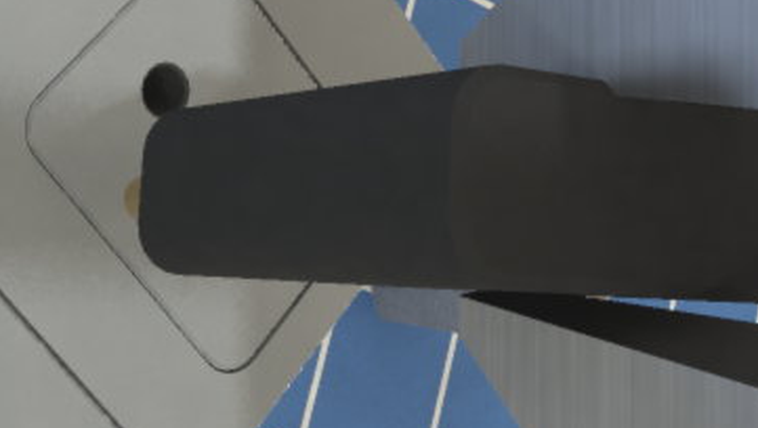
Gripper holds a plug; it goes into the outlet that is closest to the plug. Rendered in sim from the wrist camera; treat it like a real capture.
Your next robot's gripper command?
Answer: Tilt the plug's rear end 4.0° down in the image and 3.5° away from the camera, pivoting on its tip. Roll it 40.3° clockwise, as seen from its rear end. Move the plug 5 mm up in the image and 5 mm away from the camera. Then push it straight in.
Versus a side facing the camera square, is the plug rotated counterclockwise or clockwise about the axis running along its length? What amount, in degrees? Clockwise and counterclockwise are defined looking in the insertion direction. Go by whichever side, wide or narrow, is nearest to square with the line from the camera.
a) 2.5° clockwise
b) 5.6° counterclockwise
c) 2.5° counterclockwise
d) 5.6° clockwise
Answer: d
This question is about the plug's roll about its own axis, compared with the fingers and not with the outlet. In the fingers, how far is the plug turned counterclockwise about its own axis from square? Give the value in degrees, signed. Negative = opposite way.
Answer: -8.0
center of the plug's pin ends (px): (226, 206)
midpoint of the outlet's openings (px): (216, 155)
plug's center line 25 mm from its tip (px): (378, 201)
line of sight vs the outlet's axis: 34.0°
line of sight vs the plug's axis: 31.2°
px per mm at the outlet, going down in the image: 9.4
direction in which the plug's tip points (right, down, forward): [-0.55, 0.17, 0.82]
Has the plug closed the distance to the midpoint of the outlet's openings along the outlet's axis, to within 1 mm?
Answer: no
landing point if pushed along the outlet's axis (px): (171, 200)
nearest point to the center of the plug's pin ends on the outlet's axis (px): (273, 158)
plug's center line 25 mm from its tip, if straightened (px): (391, 223)
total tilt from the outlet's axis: 5.3°
